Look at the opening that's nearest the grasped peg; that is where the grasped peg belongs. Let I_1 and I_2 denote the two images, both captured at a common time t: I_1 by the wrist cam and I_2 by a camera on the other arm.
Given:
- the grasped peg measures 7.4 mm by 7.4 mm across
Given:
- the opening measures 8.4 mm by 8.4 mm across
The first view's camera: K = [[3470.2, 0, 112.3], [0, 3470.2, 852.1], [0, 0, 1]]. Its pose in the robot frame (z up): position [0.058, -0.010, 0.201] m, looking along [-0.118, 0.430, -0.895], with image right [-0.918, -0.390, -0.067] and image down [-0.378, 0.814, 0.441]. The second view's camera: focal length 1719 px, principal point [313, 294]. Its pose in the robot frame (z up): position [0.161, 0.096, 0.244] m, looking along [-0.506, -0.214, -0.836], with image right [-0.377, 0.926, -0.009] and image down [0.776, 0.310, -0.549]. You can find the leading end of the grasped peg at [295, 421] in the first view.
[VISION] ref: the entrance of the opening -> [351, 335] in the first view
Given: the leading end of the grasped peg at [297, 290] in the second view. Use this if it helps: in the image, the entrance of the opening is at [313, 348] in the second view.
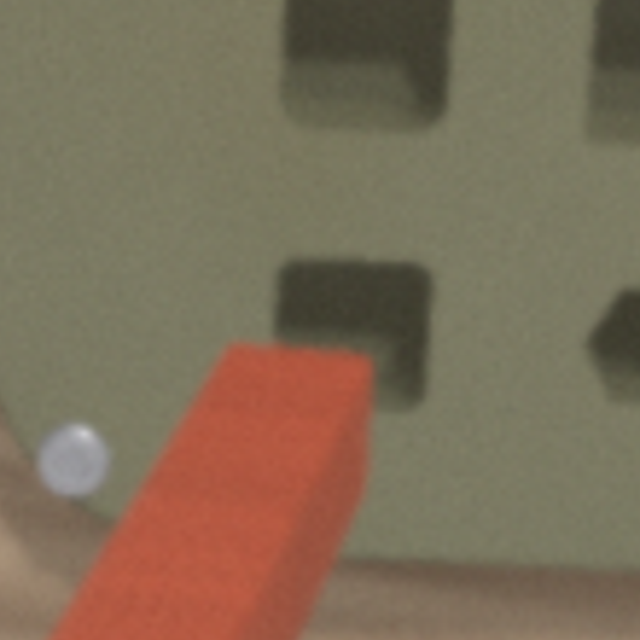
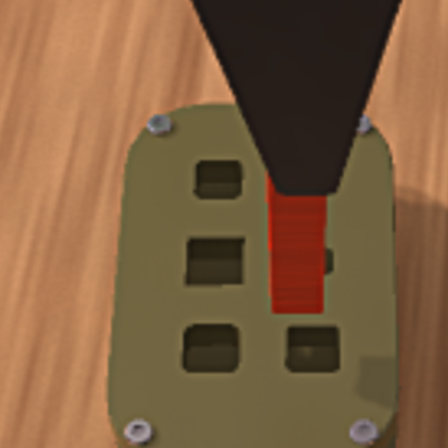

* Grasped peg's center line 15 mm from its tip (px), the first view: [235, 534]
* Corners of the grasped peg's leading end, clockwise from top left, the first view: [222, 342], [374, 355], [366, 500], [218, 485]
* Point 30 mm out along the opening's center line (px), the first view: [348, 535]
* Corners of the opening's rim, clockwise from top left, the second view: [285, 325], [340, 325], [340, 372], [285, 372]
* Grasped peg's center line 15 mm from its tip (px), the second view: [297, 244]
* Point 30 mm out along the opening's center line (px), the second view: [311, 234]
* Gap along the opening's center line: 20.2 mm
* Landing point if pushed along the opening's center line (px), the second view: [299, 363]
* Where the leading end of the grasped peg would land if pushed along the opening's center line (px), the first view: [302, 297]
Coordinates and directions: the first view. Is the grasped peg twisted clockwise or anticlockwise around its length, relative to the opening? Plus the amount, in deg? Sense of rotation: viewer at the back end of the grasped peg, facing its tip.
0.0 deg
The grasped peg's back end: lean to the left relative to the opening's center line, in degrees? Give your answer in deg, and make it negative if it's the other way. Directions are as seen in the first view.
9.0
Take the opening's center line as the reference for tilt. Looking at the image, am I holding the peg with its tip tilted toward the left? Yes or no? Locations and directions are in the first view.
No
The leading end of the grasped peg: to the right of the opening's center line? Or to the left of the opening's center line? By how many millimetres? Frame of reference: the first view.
2.7 mm left
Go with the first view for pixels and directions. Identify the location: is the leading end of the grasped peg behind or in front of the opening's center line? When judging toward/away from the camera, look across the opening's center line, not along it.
In front
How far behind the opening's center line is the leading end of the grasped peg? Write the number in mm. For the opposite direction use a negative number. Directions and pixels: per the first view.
-2.0
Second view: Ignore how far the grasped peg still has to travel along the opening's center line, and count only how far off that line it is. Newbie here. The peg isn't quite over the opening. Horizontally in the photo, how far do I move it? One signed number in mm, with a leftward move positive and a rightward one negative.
-2.1 mm
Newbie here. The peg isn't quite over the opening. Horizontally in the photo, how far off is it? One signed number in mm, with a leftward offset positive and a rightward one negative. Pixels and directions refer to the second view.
+2.1 mm
